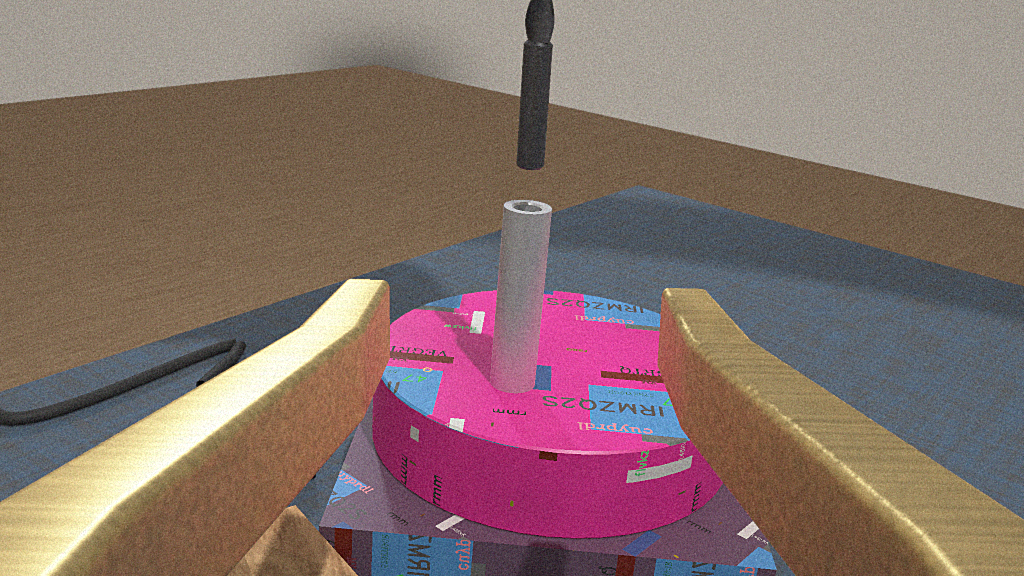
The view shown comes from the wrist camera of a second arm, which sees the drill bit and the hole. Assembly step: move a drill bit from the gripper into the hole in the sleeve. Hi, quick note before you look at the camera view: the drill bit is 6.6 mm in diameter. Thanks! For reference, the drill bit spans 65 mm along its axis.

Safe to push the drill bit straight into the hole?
Yes. It's lined up and straight, so slide it straight in.
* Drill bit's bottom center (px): x=530, y=167
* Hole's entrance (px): x=527, y=206
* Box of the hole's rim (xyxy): [513, 202, 542, 211]
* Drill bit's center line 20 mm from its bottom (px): x=535, y=82
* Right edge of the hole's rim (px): x=542, y=208
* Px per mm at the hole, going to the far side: 1.2
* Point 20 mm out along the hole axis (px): x=535, y=124
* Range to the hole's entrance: 23.9 cm
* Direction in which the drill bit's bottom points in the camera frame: [-0.06, 0.92, 0.38]
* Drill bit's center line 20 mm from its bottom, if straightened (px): x=537, y=82
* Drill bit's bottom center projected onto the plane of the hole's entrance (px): x=526, y=207
